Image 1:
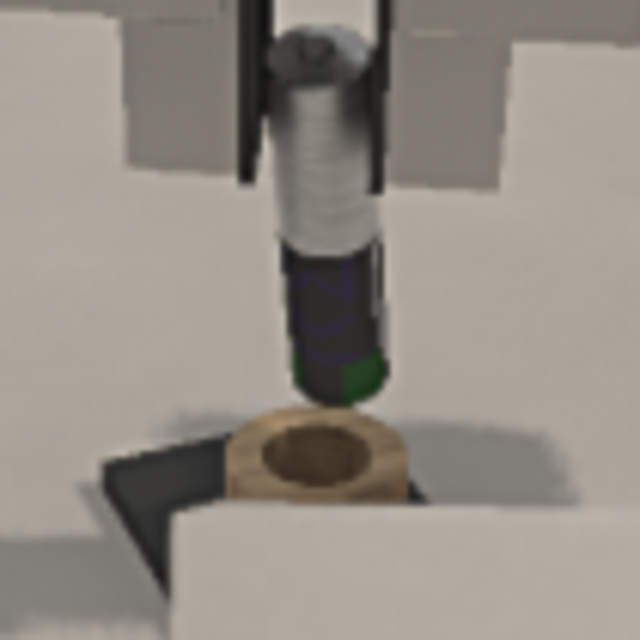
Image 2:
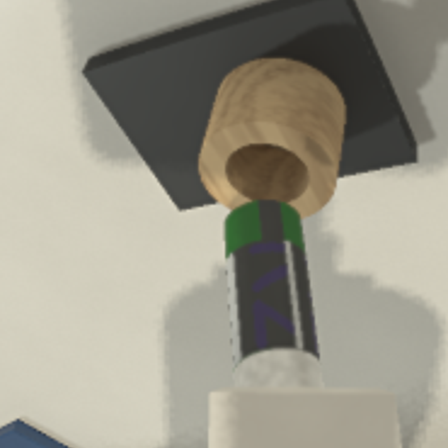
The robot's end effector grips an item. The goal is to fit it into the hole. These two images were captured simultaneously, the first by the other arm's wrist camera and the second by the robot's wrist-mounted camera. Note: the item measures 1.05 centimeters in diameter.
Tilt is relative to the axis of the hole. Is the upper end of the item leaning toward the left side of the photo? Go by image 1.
Yes
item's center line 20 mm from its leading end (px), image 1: (330, 239)
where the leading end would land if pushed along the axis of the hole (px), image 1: (337, 461)
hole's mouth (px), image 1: (316, 455)
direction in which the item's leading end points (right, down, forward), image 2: [-0.05, -0.82, 0.57]
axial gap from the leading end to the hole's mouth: 11.3 mm
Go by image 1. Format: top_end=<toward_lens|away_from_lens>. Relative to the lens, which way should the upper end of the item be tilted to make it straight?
top_end=away_from_lens
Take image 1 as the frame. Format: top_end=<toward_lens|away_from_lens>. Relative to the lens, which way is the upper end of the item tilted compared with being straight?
top_end=toward_lens
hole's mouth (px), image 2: (267, 174)
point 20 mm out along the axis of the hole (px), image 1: (320, 300)
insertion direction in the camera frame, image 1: [0.01, 0.85, 0.53]
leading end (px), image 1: (340, 375)
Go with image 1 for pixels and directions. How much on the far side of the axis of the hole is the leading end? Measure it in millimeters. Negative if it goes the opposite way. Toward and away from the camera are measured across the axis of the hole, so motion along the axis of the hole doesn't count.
-1.0
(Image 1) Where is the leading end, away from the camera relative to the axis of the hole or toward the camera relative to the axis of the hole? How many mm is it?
toward, 1.0 mm
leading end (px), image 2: (262, 222)
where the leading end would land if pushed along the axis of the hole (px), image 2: (274, 163)
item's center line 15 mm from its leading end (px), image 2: (272, 317)
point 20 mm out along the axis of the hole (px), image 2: (244, 282)
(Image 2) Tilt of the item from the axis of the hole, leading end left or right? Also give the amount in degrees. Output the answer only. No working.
left, 14 degrees
